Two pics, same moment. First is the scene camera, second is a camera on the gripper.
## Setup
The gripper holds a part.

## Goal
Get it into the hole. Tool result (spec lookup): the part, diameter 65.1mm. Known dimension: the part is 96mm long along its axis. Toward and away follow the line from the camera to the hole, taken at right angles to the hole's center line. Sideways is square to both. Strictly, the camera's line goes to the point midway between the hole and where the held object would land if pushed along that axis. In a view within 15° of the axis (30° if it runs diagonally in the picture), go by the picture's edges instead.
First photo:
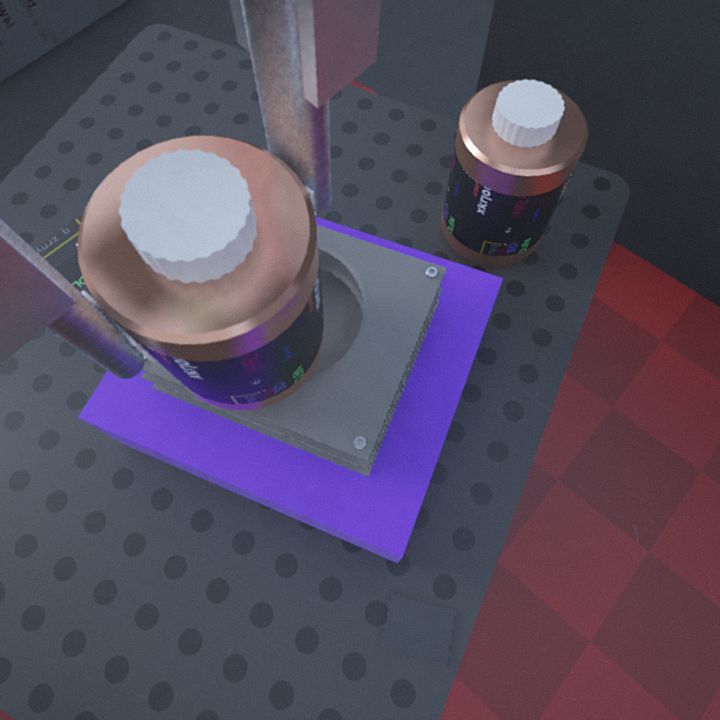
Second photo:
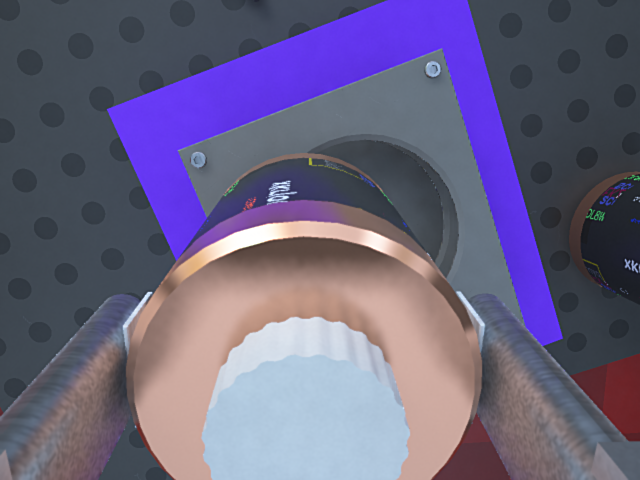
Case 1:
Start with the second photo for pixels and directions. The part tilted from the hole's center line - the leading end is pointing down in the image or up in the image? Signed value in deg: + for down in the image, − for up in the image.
-6

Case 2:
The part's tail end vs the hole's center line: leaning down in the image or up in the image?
Down

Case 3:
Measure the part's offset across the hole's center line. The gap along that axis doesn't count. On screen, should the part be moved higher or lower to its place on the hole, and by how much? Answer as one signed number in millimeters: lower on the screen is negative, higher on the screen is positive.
+1.3 mm

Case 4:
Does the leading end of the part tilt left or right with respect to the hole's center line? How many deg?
2° right

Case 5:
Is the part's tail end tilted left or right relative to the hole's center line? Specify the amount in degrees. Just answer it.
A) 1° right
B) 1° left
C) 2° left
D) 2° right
C
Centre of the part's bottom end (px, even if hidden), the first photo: x=247, y=335
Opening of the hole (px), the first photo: x=284, y=308
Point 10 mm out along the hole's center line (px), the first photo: x=281, y=296
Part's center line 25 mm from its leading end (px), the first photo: x=236, y=312
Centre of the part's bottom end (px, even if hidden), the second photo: x=305, y=247
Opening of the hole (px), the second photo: x=364, y=238
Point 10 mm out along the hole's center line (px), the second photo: x=368, y=244
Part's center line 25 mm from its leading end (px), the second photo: x=305, y=275
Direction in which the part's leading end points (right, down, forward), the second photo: [-0.03, -0.31, 0.95]
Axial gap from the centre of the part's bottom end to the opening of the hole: 7.3 mm
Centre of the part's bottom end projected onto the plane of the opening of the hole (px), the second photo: x=304, y=243
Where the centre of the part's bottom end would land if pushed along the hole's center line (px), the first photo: x=250, y=342

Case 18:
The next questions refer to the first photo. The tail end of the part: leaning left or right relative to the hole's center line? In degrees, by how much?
1° right
